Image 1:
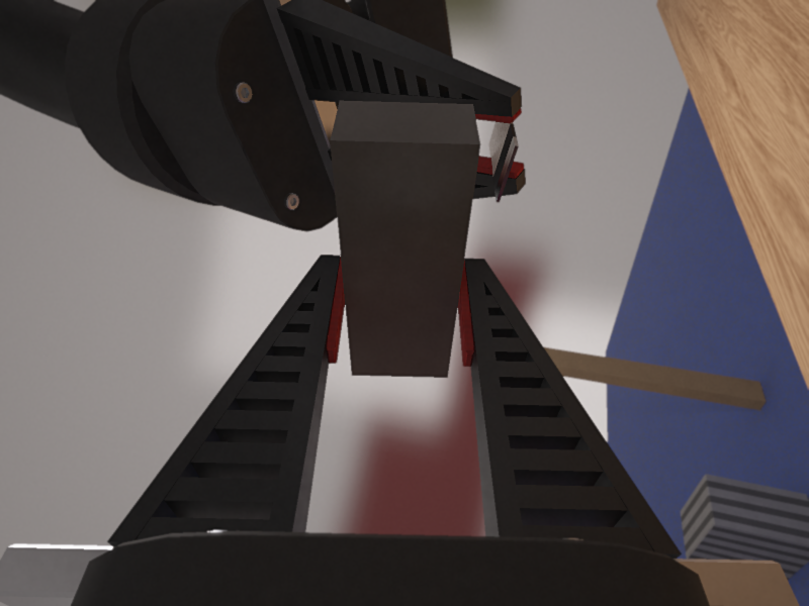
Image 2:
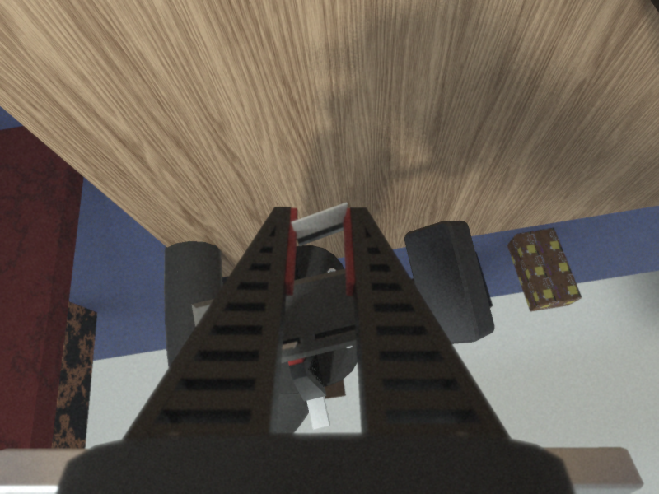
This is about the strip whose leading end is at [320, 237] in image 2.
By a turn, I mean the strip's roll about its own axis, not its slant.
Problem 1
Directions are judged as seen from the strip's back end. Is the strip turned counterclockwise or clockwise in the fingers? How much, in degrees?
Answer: 20.8° counterclockwise
